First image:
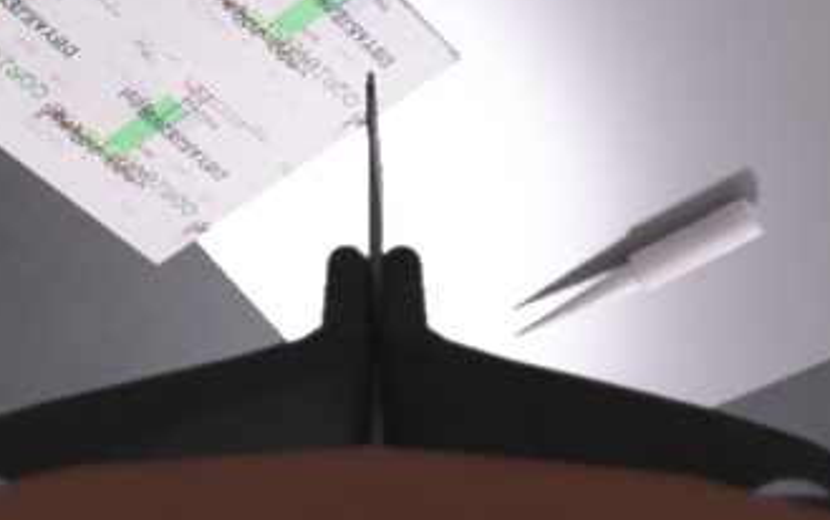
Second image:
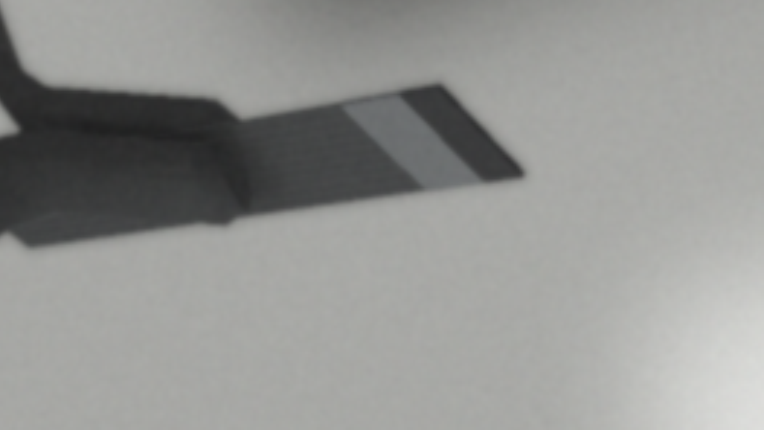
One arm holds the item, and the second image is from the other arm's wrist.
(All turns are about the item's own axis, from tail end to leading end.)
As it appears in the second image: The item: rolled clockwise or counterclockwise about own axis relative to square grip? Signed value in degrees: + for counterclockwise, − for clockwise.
-4

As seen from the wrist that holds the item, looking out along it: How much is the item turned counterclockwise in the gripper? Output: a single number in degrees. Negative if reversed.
+4
